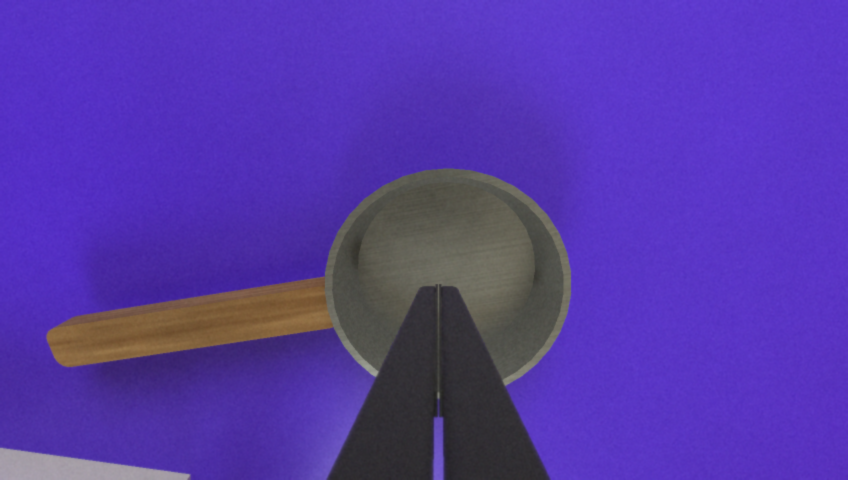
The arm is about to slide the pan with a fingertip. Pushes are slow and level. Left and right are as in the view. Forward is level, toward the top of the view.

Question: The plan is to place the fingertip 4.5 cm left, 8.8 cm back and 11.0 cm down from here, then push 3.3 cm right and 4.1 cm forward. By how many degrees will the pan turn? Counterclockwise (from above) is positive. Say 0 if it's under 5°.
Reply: 17
